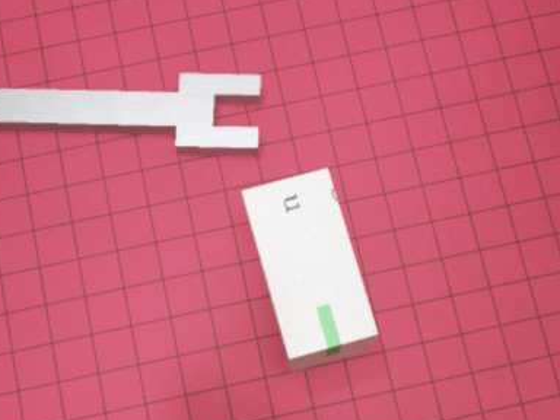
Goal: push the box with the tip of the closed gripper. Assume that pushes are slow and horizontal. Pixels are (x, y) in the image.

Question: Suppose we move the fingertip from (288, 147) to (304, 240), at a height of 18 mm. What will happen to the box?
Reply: It slides along with almost no turn.
